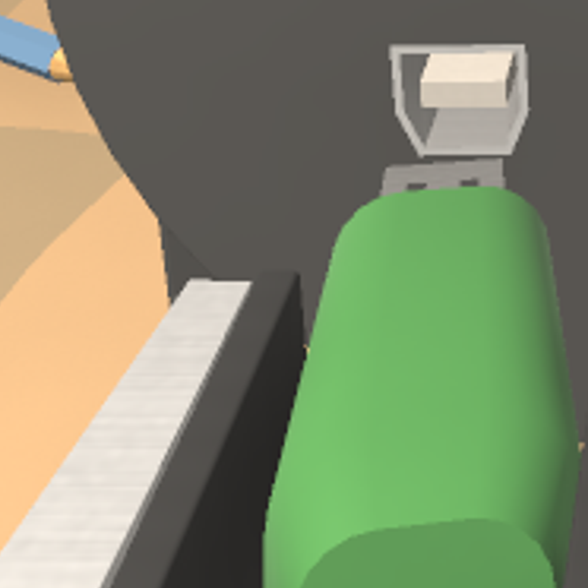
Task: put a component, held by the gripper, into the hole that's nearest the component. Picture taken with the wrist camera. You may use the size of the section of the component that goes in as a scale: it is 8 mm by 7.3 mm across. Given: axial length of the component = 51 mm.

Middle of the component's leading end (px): [445, 214]
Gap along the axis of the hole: 7.9 mm
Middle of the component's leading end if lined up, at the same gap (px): [441, 161]
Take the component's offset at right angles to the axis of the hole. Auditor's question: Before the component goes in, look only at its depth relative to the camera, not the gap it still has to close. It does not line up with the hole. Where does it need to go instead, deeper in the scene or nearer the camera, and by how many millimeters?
Nearer the camera, 4.0 mm
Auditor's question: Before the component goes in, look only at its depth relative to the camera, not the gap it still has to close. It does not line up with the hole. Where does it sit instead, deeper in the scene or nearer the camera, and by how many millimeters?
Deeper in the scene, 4.0 mm
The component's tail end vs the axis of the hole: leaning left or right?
Right
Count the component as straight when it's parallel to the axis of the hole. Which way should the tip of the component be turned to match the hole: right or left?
Right
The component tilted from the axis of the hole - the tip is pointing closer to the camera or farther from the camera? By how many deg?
Farther, 20 deg
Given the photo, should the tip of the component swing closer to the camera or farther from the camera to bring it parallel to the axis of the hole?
Closer
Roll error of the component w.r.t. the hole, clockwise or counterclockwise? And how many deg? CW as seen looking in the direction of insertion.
Clockwise, 1 deg
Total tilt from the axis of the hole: 20 deg
